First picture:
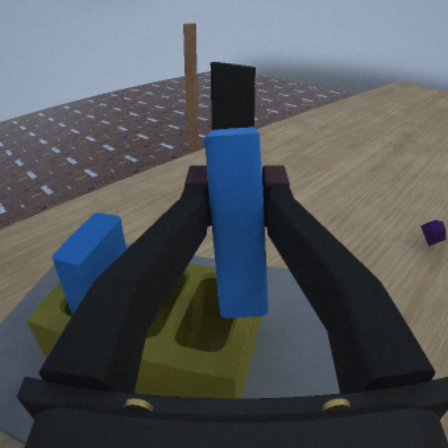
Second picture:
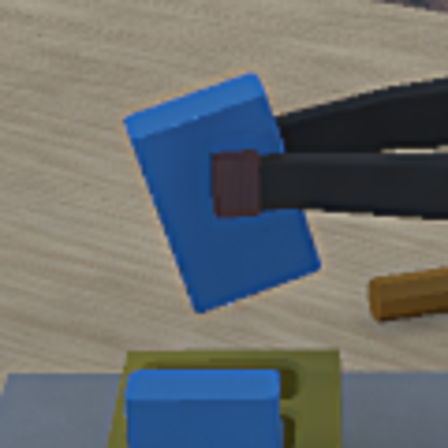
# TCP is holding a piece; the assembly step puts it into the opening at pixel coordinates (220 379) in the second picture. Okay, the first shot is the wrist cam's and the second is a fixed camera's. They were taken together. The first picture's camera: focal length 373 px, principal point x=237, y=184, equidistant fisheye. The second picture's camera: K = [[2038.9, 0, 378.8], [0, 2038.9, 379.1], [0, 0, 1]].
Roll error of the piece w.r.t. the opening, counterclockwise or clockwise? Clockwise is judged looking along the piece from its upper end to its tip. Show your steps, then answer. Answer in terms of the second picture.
Across its tip, its midline runs from x=190, y=302 to x=318, y=256
Matched to the opening, that would run from x=190, y=294 to x=319, y=264
So it's rolled about 13° counterclockwise
Final answer: Counterclockwise

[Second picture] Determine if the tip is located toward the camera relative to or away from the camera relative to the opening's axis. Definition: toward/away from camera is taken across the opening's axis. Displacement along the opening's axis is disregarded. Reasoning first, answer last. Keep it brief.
The second picture: tip at x=254, y=279, opening at x=220, y=379
The first picture: tip at x=243, y=290, opening at x=211, y=308
Let g be the gap along the axis, d the offset away from the second picture's camera, and s the offset to the right in the second picture
s ≈ 12.8 mm
In the second picture it looks 33.1 mm out along the axis: 0.88 g + 0.47 d - 0.01 s = 33.1
In the first picture it looks 14.7 mm across the axis (right is positive): 0.97 d - 0.25 s = 14.7
Solving: g = 27.9 mm, d = 18.5 mm
Final answer: Away

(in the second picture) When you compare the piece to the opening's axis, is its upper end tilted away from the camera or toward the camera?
Toward

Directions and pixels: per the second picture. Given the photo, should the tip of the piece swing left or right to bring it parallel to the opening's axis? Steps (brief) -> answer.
Tip at x=254, y=279
50 mm back along its center line: x=210, y=154
If it were straight, that would be at x=249, y=140
The difference has a component of 39.6 px left
At about 3.09 px/mm, that's 39.6 / 3.09 = 12.8 mm
Its upper end leans asin(12.8 / 50) = 15° that way, so its tip points right
Final answer: Left
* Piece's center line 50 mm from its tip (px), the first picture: x=236, y=177
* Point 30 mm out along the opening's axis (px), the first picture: x=208, y=264
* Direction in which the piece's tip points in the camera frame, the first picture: [0.07, 0.98, 0.19]
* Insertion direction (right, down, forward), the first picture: [0.00, 0.89, 0.45]
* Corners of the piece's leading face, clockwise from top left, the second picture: x=186, y=289, x=312, y=244, x=324, y=270, x=195, y=316
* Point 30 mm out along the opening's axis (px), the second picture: x=216, y=299
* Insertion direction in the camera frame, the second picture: [0.00, 0.88, 0.48]
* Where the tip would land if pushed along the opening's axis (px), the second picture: x=257, y=352
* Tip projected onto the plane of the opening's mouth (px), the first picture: x=243, y=331

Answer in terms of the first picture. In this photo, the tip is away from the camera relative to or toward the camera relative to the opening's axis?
Toward

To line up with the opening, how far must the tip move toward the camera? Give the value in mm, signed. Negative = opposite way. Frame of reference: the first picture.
-16.1
